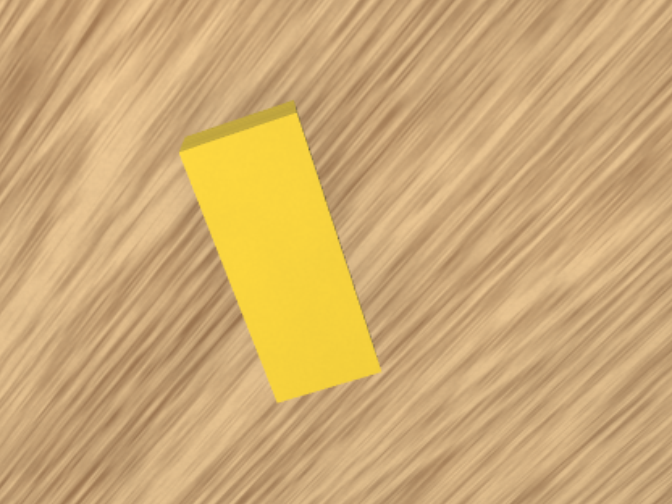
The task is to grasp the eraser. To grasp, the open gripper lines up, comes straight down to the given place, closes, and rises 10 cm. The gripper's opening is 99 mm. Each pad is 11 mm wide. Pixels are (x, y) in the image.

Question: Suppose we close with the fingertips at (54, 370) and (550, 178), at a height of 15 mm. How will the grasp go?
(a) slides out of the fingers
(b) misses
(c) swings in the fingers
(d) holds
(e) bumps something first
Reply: b
